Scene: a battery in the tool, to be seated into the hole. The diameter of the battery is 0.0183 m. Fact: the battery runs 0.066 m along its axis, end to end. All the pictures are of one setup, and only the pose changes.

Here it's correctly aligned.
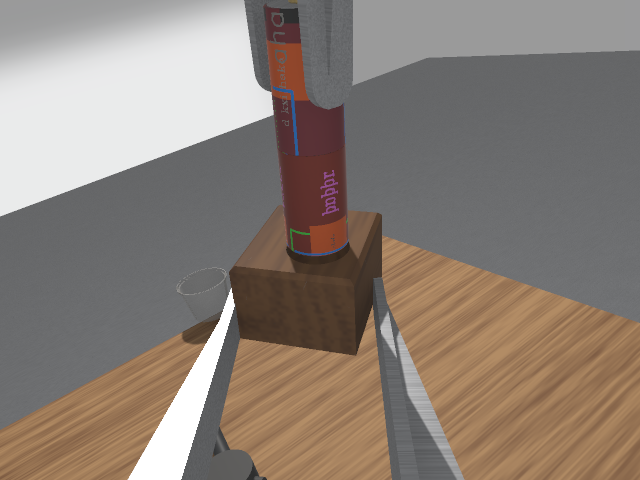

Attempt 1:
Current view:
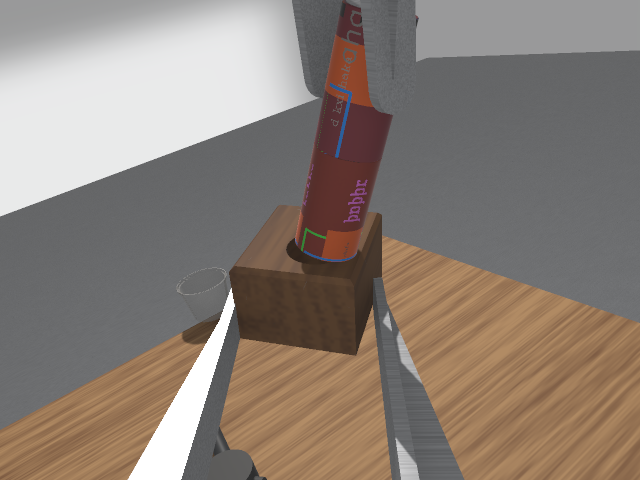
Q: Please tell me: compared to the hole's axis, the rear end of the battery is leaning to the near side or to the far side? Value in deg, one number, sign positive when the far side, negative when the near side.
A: 0

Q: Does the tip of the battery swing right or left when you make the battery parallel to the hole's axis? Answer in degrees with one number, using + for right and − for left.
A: +14
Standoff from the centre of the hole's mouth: 2 mm

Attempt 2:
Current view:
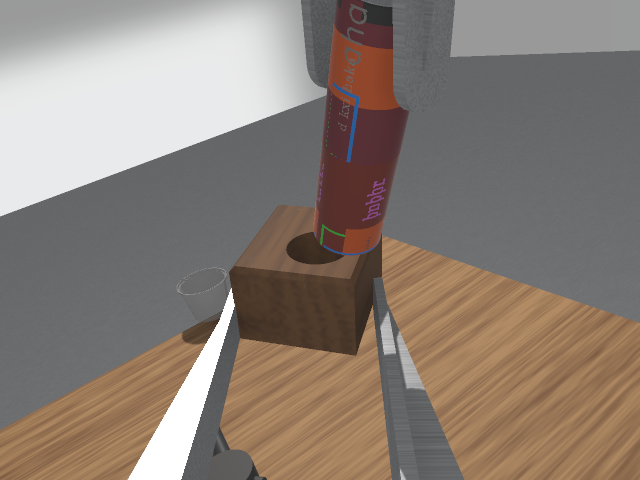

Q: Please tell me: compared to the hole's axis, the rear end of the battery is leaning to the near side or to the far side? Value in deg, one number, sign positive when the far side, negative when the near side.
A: -16

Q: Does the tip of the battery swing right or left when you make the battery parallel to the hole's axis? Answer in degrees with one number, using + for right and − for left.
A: +7
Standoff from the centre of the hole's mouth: 11 mm

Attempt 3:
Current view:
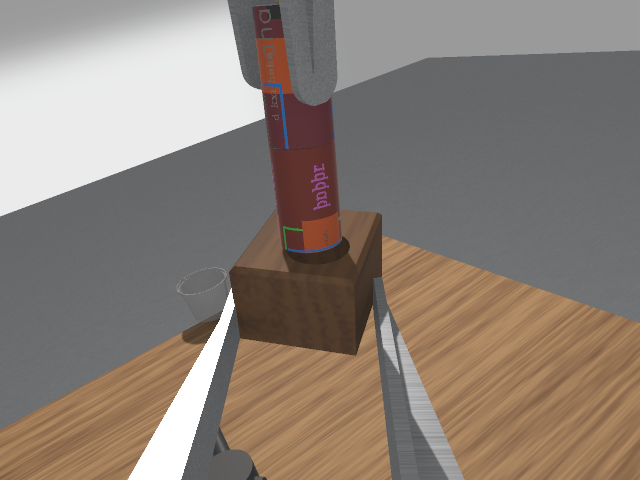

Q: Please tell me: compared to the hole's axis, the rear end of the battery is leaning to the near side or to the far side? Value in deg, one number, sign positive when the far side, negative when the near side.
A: +7

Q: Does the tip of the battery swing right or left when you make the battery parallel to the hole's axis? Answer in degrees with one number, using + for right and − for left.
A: -1
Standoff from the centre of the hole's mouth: 2 mm

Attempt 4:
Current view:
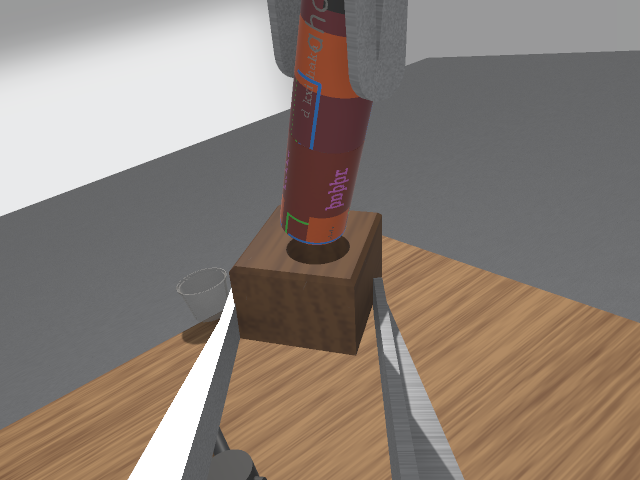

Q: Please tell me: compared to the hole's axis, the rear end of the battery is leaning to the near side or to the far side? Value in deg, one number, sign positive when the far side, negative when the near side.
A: -15

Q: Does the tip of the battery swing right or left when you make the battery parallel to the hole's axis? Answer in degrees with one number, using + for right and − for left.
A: +9
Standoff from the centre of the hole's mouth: 12 mm

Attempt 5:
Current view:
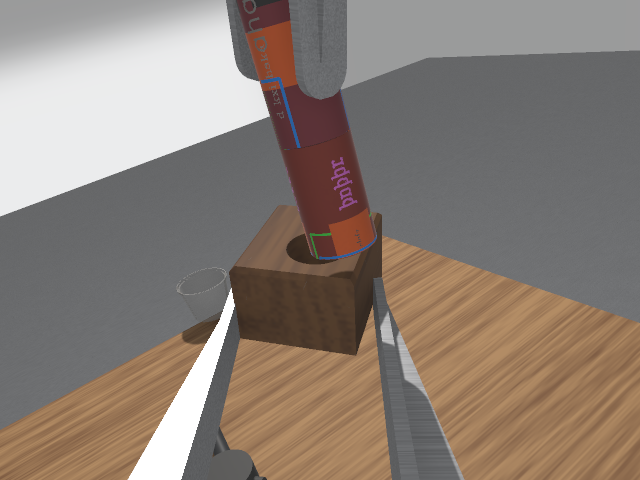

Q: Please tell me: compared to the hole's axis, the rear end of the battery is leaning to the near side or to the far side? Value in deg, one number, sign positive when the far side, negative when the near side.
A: +8

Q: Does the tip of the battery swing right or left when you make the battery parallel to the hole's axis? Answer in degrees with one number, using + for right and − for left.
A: -12
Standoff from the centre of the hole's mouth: 8 mm

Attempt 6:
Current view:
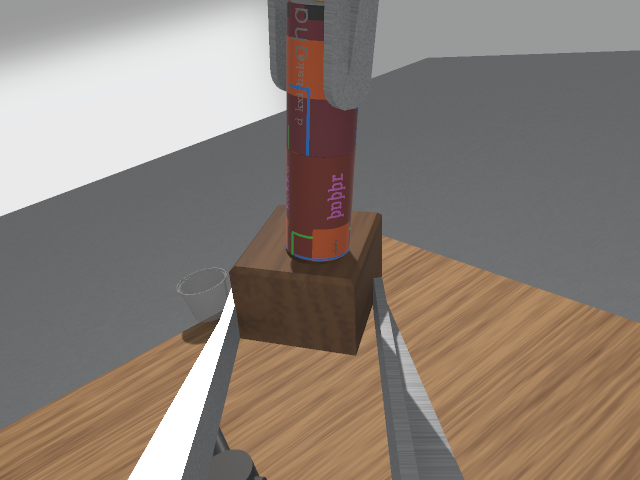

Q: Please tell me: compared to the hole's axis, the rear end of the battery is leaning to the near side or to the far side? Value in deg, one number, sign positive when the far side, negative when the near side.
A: +3

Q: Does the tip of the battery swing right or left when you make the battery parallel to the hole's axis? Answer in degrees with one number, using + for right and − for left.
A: +5
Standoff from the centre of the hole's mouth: 2 mm
